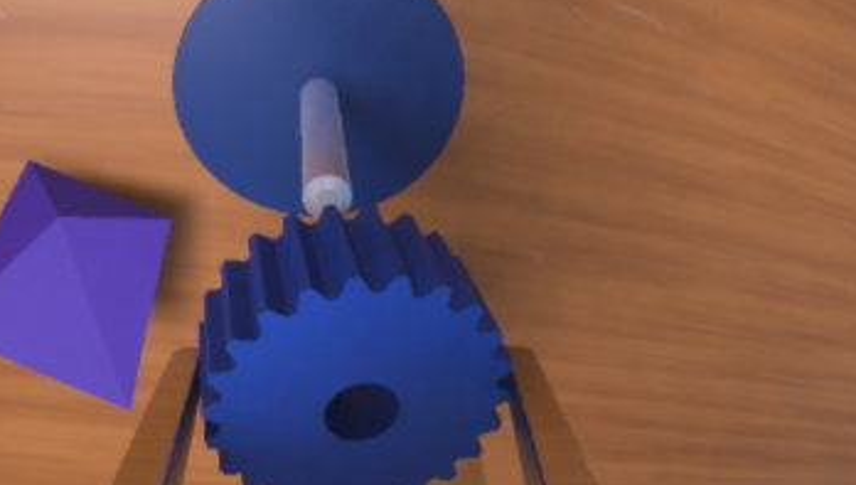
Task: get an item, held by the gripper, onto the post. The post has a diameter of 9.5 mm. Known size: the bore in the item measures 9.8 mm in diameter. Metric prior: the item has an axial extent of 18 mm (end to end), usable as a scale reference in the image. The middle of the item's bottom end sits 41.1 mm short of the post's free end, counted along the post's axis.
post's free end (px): [327, 202]
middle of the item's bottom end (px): [338, 329]
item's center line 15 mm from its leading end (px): [357, 396]
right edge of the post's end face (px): [342, 201]
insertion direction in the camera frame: [-0.06, -0.64, 0.77]
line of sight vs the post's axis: 27 degrees
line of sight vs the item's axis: 37 degrees
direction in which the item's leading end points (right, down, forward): [-0.17, -0.63, 0.76]
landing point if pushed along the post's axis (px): [328, 202]
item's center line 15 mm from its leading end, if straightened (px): [344, 397]
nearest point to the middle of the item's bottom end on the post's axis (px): [337, 329]

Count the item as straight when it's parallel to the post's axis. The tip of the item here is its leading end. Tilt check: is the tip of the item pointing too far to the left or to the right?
left

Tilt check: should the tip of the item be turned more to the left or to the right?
right
